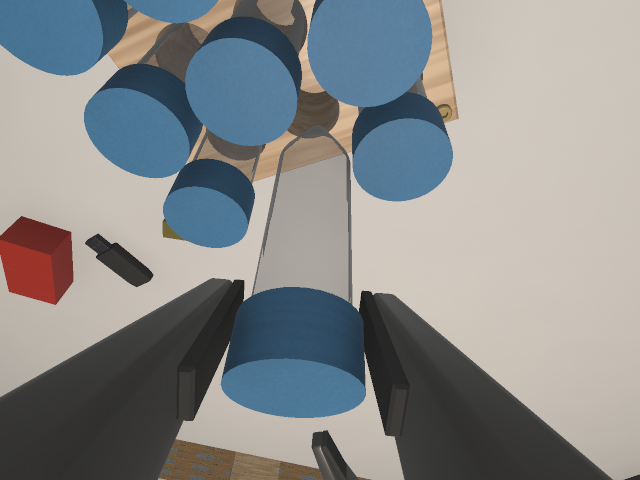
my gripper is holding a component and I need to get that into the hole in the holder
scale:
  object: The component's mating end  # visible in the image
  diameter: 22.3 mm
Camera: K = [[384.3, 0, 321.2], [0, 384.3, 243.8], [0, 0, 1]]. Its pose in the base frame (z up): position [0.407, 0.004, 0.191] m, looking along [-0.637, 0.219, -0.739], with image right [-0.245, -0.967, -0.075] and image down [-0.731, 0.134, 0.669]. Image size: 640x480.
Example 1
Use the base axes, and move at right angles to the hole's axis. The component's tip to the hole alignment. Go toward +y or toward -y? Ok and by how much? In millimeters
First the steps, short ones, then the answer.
Move to the right ≈ -4.7 mm, along [-0.37, -0.93, -0.04]
Move away from the viewer ≈ 2.7 mm, along [-0.93, 0.37, -0.08]
y: -4.7 × -0.93 + 2.7 × 0.37 = 5.4 mm
So: +y, 5.4 mm
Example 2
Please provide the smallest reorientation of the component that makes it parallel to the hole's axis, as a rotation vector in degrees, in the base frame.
[0, 0, 0]
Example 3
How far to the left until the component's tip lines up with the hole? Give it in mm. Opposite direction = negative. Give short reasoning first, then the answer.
Tip at [317, 132], hole at [307, 110]
Gap along the axis ≈ 19.3 mm
Pushed straight in, it lands at [320, 105]
Its miss has a component of 12.2 px to the right
Scale that way ≈ 2.62 px/mm
Offset = 12.2 / 2.62 = 4.7 mm
So: +4.7
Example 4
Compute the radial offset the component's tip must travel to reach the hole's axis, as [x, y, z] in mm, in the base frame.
[-0.8, 5.3, 0.0]
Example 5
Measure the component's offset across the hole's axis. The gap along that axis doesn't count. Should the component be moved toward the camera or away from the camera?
away from the camera
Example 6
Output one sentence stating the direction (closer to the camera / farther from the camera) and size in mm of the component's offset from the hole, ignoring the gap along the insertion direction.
The component is 2.7 mm closer to the camera.
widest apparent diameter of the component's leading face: 16 px
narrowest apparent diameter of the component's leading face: 14 px
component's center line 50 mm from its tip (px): [308, 235]
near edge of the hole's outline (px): [310, 78]
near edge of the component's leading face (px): [318, 125]
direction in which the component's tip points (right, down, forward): [0.04, -0.73, 0.68]
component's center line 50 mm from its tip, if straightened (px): [308, 235]
